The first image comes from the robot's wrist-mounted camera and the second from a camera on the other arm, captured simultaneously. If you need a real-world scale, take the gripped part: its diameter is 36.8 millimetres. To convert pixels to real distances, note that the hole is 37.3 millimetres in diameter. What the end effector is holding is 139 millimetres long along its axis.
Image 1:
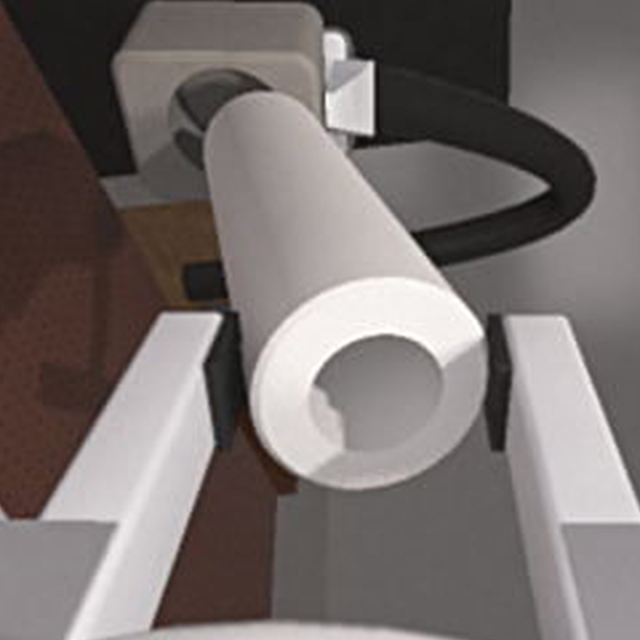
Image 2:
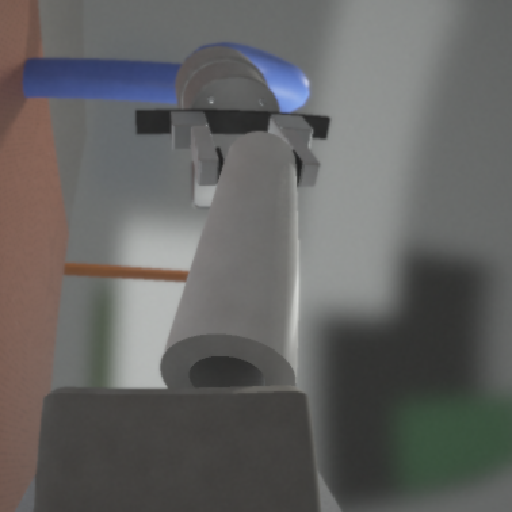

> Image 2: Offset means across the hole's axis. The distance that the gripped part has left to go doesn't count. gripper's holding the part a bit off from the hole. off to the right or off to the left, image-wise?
to the right
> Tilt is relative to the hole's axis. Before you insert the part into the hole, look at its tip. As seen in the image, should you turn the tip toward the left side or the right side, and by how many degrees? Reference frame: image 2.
The right side, 12 degrees
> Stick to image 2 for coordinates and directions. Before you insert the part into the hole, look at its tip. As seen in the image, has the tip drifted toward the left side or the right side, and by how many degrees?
The left side, 12 degrees
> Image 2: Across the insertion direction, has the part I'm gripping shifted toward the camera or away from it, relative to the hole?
It has shifted toward the camera.
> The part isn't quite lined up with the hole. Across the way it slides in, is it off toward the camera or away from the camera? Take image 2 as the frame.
toward
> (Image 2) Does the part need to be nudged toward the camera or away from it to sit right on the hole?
Away from it
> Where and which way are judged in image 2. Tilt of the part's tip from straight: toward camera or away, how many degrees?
Toward, 16°
